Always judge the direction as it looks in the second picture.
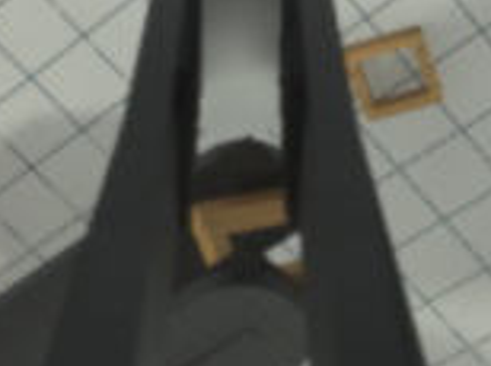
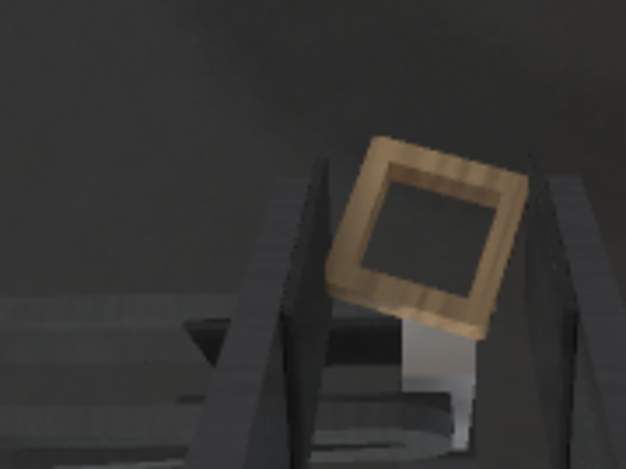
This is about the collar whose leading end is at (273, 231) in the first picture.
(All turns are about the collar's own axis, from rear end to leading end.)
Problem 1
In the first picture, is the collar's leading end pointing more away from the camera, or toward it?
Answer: Toward

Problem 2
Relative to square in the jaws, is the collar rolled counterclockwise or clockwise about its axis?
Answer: Clockwise
